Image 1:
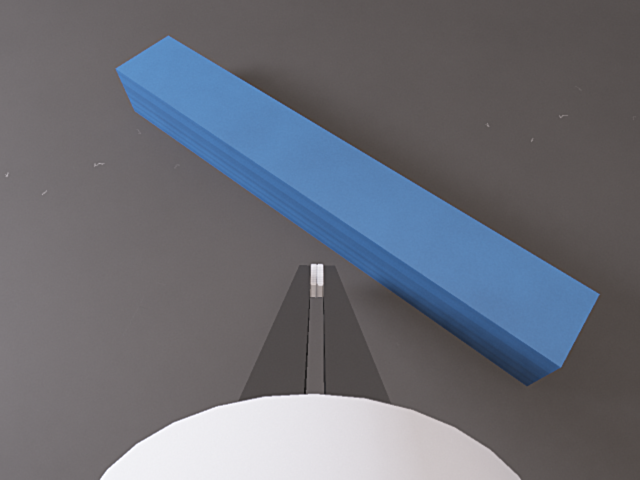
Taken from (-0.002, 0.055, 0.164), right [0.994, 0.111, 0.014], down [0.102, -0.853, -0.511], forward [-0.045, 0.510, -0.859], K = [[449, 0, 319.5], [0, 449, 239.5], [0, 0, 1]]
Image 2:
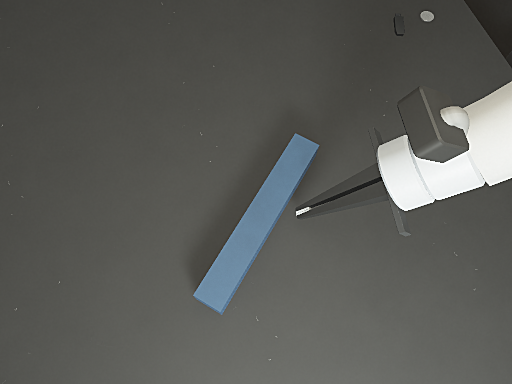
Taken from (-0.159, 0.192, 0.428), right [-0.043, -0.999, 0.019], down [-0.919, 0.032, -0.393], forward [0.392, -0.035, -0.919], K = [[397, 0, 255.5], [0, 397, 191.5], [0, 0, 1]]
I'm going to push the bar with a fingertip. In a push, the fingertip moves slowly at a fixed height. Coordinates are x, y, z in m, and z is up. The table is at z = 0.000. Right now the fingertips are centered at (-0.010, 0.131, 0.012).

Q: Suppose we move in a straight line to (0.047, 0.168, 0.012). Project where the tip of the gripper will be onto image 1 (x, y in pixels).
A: (462, 206)

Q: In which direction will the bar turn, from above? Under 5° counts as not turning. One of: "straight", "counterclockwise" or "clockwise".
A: counterclockwise

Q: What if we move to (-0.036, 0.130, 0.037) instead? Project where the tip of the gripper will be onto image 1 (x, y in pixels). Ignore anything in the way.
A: (237, 231)

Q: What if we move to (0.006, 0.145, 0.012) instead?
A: (359, 243)

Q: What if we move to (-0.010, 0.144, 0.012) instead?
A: (320, 243)

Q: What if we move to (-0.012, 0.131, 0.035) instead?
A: (309, 240)

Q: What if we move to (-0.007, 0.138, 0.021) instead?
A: (326, 243)
